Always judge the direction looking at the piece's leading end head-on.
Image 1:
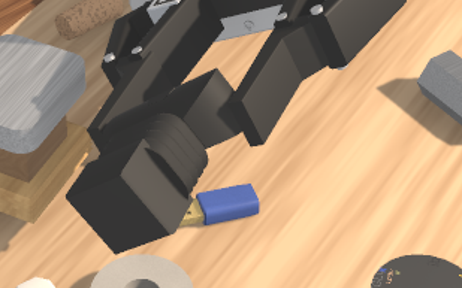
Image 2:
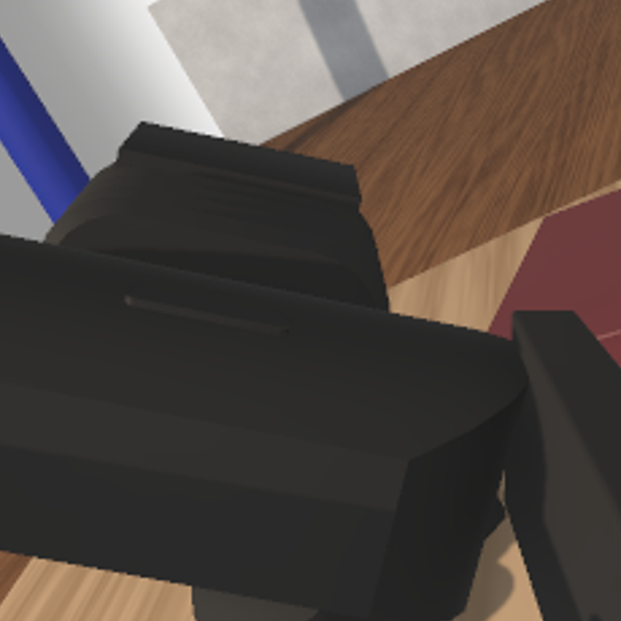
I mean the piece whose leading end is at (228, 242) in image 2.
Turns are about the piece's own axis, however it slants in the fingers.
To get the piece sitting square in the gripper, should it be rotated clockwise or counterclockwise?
Clockwise
